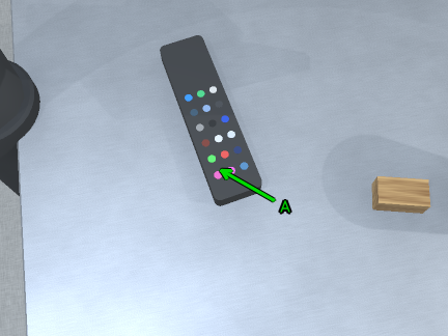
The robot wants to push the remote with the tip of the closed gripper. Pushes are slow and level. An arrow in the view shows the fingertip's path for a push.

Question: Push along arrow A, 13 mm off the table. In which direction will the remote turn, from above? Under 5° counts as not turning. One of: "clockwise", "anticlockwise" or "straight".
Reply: clockwise
